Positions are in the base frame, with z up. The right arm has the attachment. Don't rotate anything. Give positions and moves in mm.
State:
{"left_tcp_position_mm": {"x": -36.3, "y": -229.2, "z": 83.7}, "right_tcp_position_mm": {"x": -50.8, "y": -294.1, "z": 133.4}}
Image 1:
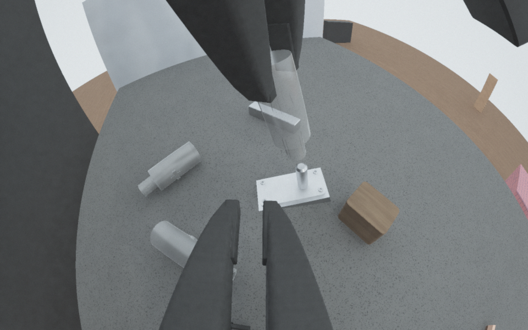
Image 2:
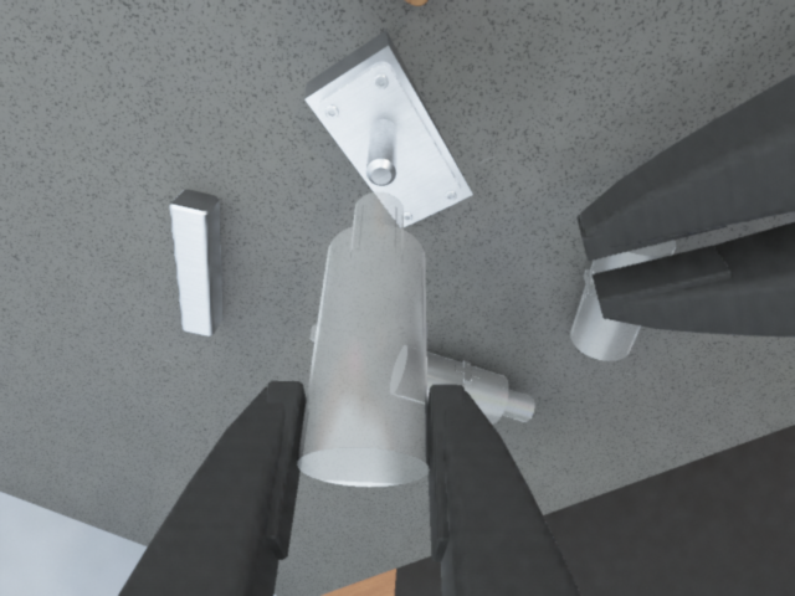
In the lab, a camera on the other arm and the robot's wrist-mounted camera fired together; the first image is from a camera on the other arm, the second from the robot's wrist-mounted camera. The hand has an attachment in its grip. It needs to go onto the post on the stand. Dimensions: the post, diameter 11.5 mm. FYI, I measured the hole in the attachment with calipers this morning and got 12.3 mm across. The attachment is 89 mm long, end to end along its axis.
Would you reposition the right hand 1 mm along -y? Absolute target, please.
{"x": -50.8, "y": -295.1, "z": 133.4}
